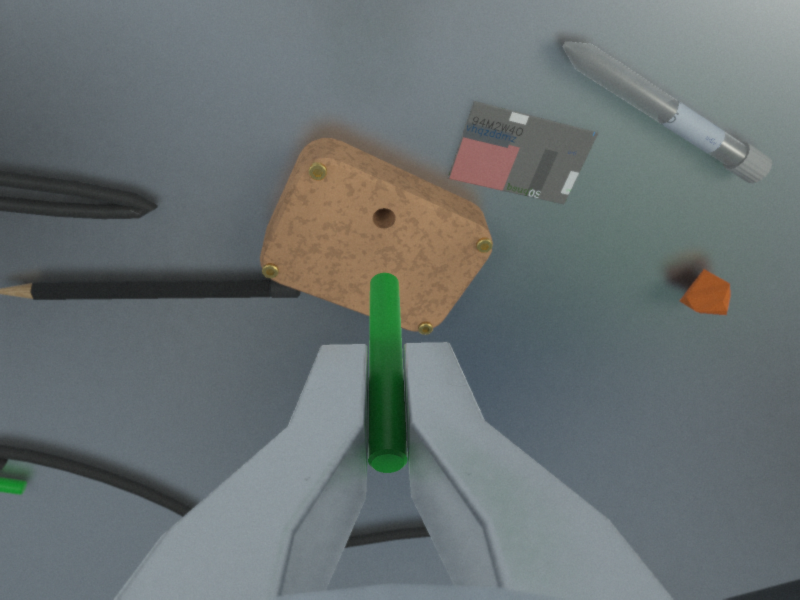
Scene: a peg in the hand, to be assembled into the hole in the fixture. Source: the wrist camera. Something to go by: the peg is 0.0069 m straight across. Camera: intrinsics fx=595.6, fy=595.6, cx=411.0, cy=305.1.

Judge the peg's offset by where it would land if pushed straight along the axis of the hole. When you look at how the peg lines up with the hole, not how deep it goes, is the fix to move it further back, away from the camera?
Yes
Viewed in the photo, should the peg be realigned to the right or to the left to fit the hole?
Right
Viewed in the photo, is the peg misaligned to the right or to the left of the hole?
Left
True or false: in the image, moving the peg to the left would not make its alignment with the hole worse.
False
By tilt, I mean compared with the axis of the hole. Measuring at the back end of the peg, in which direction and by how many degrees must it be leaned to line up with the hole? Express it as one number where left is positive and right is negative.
-2°
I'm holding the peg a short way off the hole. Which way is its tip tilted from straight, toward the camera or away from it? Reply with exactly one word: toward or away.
toward
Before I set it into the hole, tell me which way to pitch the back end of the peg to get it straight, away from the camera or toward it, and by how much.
Toward the camera by 3°
